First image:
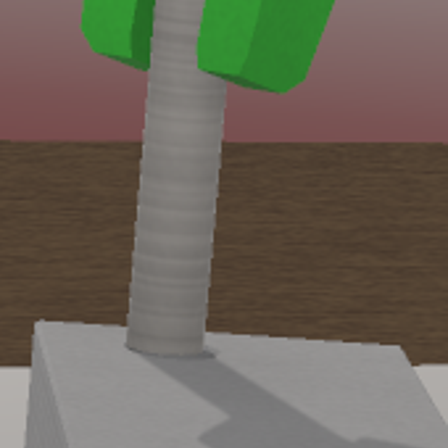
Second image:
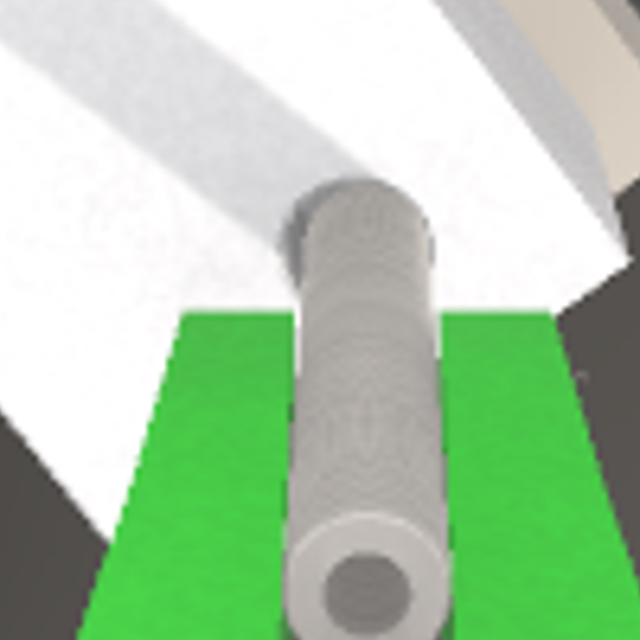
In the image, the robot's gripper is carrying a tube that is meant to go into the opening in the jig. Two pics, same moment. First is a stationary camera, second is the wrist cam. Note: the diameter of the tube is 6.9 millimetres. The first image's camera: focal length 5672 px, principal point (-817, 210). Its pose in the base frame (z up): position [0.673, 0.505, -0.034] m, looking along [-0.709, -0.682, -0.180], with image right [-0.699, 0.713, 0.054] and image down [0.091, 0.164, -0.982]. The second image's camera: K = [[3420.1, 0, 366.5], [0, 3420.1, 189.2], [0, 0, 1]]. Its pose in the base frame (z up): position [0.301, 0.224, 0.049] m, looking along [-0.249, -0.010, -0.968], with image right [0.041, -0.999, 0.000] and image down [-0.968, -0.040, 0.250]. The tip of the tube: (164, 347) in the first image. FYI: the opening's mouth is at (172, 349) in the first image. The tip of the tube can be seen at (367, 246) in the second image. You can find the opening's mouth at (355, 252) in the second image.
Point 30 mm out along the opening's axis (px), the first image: (201, 19)
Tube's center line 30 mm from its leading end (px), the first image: (193, 17)
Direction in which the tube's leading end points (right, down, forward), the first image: [-0.05, 0.98, 0.18]
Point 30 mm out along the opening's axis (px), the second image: (354, 424)
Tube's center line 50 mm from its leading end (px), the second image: (367, 569)
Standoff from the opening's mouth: 0.1 mm
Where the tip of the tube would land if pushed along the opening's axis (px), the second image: (367, 245)
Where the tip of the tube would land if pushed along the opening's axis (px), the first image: (164, 348)
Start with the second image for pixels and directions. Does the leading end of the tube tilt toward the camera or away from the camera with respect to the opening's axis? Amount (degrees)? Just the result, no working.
0°
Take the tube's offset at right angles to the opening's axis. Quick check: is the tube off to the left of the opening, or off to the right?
It's off to the right.
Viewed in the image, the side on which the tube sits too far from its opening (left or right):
Right
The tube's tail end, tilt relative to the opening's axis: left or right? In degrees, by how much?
0°
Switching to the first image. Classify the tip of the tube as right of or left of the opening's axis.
Left
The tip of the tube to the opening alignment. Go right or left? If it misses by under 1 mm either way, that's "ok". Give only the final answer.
ok
